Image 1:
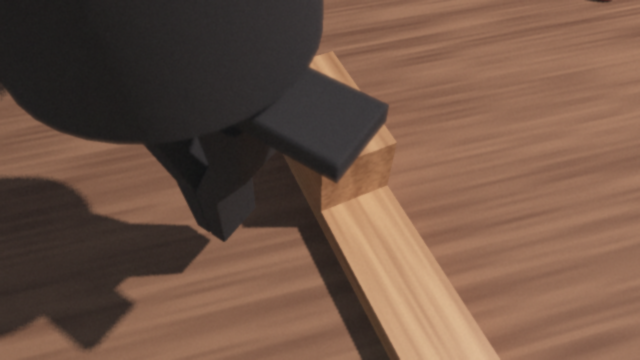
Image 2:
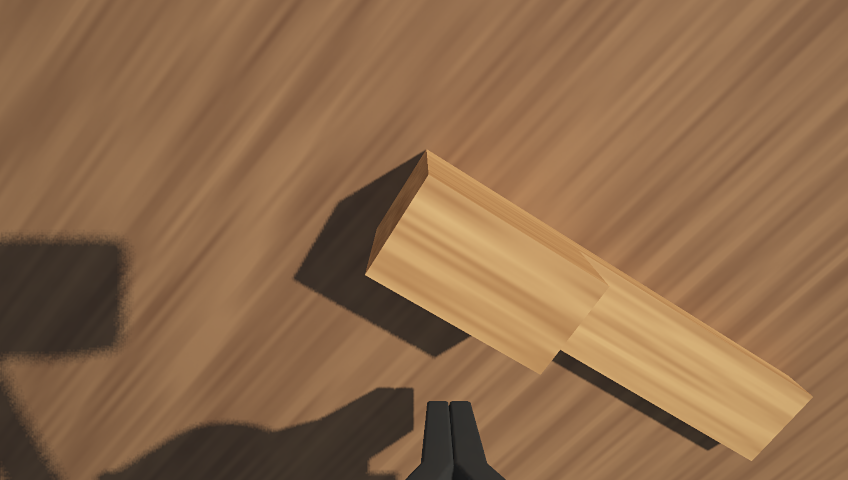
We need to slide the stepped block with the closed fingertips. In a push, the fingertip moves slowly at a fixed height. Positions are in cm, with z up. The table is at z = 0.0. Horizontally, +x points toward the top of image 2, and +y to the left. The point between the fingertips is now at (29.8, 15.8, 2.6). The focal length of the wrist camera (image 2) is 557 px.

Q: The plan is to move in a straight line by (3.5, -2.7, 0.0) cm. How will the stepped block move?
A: It slides along with almost no turn.

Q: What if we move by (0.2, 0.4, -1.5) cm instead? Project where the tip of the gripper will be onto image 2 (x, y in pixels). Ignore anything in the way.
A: (434, 391)

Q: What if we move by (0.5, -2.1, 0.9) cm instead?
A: (522, 431)
